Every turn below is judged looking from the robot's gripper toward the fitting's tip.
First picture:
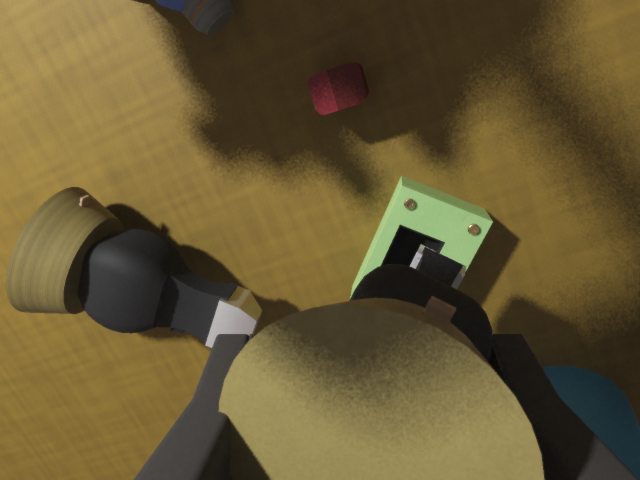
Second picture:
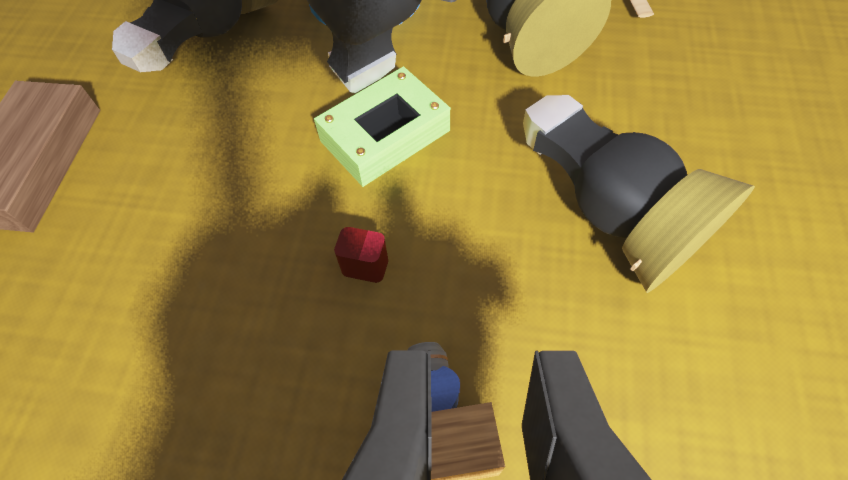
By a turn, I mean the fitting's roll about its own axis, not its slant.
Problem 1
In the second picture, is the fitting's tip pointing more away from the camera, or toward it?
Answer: Away
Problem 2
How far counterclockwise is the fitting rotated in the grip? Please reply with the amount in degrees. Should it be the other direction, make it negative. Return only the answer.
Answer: -21
